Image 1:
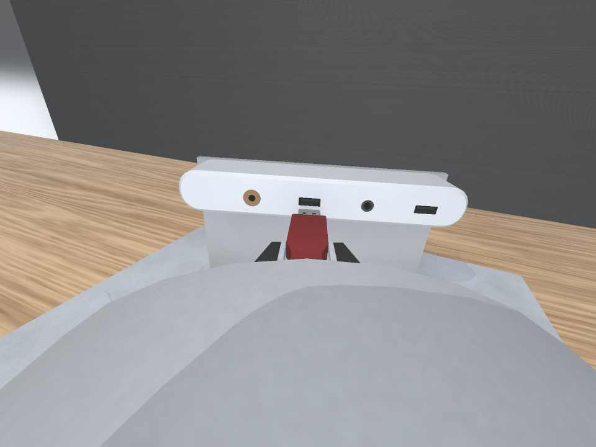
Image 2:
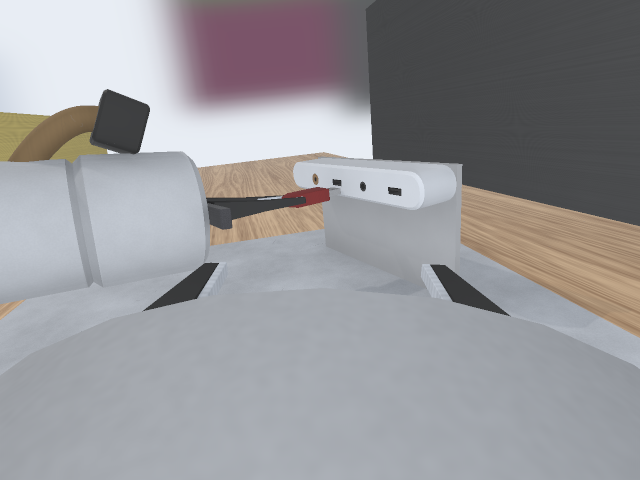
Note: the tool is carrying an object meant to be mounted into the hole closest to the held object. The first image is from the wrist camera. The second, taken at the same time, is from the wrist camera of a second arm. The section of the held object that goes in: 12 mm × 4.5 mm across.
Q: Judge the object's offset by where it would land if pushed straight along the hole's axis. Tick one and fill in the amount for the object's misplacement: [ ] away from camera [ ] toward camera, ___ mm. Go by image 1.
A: Away from camera, 6 mm
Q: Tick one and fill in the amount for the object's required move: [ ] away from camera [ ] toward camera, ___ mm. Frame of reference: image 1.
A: Toward camera, 6 mm
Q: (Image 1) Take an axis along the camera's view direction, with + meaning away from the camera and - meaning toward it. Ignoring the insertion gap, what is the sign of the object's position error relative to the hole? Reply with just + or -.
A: +
